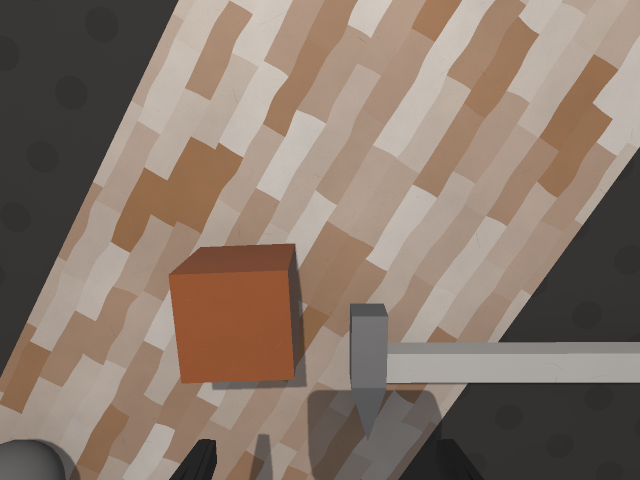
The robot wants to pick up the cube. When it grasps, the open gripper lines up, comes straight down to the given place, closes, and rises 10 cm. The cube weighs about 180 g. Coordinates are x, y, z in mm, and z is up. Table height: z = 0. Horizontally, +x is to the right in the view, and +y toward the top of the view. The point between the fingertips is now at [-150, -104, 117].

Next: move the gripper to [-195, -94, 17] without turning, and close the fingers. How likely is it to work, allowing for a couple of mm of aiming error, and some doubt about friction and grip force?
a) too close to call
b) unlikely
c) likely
c

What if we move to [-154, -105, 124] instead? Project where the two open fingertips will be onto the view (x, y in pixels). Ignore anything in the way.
[204, 464] and [431, 464]

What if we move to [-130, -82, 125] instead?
[266, 412] and [502, 412]

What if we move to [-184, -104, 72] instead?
[170, 388] and [345, 388]

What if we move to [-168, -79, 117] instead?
[167, 392] and [392, 391]

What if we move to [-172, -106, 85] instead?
[186, 407] and [371, 407]

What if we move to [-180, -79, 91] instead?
[159, 360] and [355, 360]

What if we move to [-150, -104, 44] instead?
[247, 361] and [403, 360]
